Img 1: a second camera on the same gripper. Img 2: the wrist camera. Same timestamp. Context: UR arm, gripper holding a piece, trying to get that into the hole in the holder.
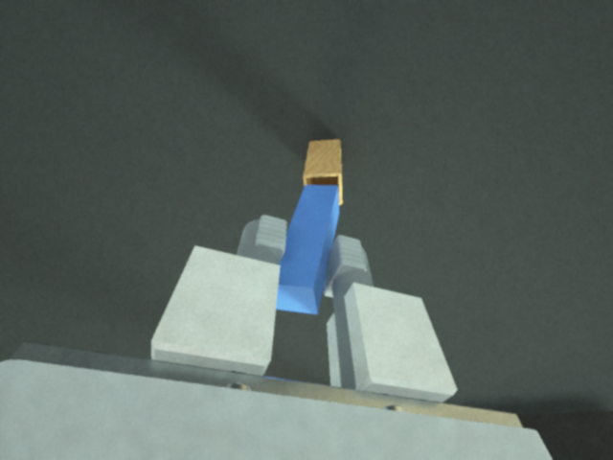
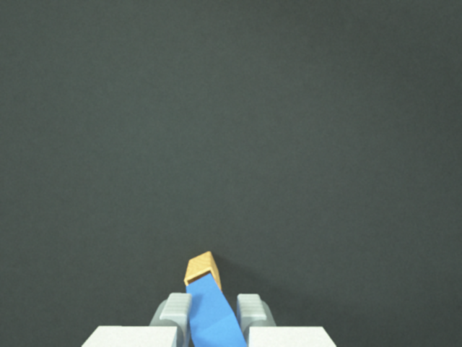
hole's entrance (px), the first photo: (323, 190)
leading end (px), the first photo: (322, 198)
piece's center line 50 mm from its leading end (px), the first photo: (297, 285)
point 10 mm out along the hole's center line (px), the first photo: (322, 202)
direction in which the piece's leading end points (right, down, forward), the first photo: [0.21, -0.68, 0.70]
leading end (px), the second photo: (203, 292)
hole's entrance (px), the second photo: (203, 286)
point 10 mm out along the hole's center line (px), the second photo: (203, 294)
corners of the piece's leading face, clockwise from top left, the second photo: (186, 286), (210, 273), (220, 298), (196, 311)
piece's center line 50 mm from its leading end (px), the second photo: (219, 338)
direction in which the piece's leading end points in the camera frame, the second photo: [-0.23, 0.19, 0.95]
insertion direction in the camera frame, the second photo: [-0.12, 0.10, 0.99]
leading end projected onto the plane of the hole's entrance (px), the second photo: (203, 287)
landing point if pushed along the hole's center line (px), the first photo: (323, 190)

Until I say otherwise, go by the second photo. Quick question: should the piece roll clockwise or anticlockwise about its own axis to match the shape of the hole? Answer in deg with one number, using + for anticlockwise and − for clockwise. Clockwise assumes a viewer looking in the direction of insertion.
0

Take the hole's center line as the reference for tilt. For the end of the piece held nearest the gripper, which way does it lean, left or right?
right

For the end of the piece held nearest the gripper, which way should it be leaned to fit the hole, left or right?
left

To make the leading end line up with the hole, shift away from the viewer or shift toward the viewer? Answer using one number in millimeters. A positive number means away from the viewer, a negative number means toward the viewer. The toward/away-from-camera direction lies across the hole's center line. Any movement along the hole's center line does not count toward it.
0

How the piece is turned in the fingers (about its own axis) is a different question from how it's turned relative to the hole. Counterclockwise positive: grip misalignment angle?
+26°

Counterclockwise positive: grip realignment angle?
-26°

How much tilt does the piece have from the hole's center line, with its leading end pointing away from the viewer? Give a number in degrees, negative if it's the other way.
6

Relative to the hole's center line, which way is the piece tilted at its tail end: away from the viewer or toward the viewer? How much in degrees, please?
toward, 6 deg
